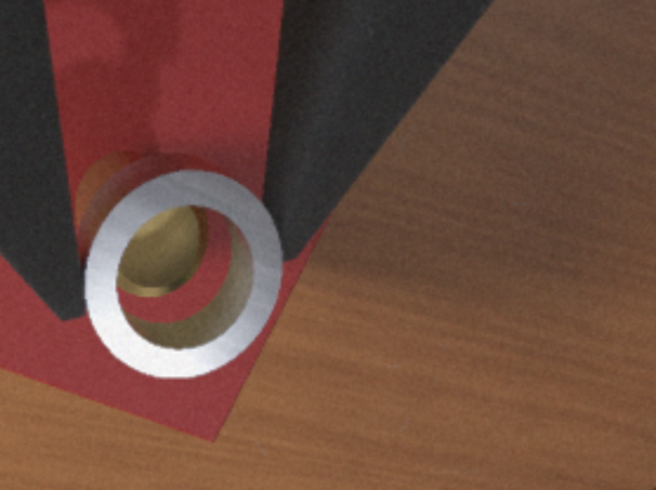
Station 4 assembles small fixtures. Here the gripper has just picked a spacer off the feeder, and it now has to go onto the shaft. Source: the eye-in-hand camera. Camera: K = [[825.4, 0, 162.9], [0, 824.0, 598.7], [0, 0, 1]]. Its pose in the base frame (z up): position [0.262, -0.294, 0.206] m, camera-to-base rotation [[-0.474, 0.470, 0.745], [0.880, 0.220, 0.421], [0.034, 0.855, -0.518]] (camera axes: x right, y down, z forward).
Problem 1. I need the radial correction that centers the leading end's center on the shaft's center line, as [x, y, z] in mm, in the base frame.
[-0.2, 0.3, -0.1]
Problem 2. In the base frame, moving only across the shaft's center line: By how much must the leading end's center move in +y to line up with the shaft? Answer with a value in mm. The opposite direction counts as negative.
0
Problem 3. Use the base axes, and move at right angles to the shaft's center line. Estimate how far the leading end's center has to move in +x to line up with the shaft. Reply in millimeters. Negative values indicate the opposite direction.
0
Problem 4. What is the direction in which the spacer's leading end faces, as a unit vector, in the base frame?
[0.37, -0.03, -0.93]
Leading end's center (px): (167, 257)
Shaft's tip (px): (155, 240)
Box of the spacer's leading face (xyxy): [73, 152, 257, 348]
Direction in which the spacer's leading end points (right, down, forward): [-0.23, -0.62, 0.75]
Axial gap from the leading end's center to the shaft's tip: 10 mm
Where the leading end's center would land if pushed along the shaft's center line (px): (153, 241)
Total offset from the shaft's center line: 0 mm
